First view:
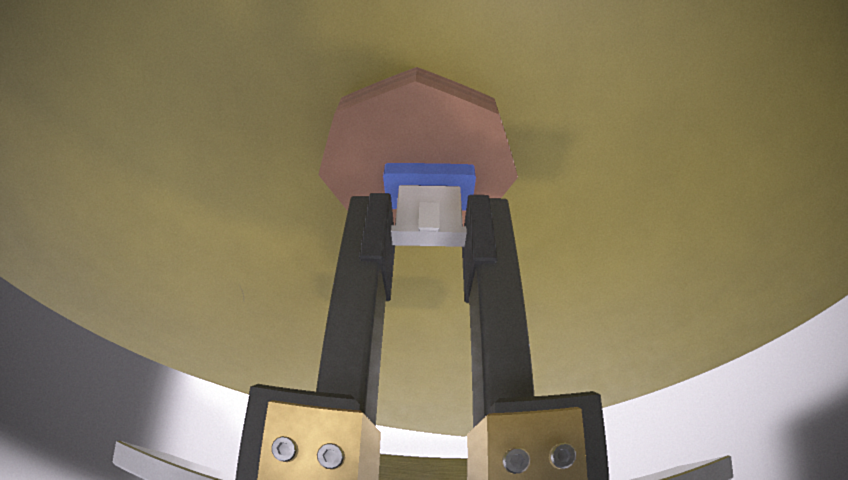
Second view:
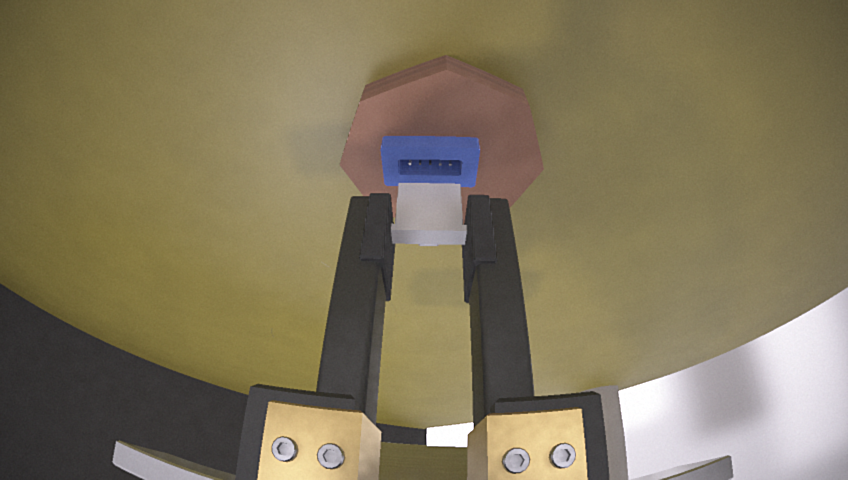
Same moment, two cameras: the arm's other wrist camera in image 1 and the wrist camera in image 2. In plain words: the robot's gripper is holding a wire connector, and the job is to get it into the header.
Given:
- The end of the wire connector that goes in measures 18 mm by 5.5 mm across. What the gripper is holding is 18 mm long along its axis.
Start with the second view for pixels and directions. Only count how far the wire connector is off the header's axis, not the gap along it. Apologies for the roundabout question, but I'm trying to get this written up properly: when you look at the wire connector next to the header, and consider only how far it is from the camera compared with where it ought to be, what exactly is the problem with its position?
It's too far from the camera
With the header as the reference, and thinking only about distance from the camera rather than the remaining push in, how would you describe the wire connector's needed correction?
Closer to the camera
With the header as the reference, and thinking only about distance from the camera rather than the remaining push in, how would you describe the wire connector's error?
Further from the camera than the target
